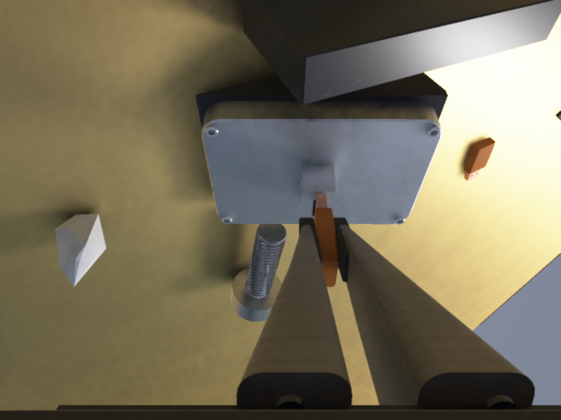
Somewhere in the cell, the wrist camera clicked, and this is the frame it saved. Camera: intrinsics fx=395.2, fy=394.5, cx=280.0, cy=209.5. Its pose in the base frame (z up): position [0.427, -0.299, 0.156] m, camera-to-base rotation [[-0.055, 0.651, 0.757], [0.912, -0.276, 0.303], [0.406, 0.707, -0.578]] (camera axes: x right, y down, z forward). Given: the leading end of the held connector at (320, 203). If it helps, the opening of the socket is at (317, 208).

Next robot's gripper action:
Swing the held connector's tail end 7° away from the viewer, pivoting on its tip. Move the held connector 1.3 mm to the left and 7.1 mm away from the viewer. Then slide it straight in.

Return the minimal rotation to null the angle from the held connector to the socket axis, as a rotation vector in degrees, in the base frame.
[0, 6, 3]

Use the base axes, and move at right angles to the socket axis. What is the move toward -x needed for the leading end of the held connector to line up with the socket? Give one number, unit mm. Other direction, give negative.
-7.2

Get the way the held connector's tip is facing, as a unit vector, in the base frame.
[0.10, 0.41, -0.91]

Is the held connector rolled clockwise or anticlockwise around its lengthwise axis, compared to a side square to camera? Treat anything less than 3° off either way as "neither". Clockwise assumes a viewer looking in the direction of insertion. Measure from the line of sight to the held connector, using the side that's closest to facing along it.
Clockwise

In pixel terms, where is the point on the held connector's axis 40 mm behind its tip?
(327, 272)

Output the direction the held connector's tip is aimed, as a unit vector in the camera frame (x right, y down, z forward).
[0.00, -0.69, 0.72]

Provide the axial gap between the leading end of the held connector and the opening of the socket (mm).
3.0 mm

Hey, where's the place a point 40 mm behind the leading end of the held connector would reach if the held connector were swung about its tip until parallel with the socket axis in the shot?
(326, 279)

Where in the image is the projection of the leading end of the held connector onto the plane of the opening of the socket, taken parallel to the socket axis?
(319, 198)

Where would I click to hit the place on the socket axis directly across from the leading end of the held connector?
(318, 212)
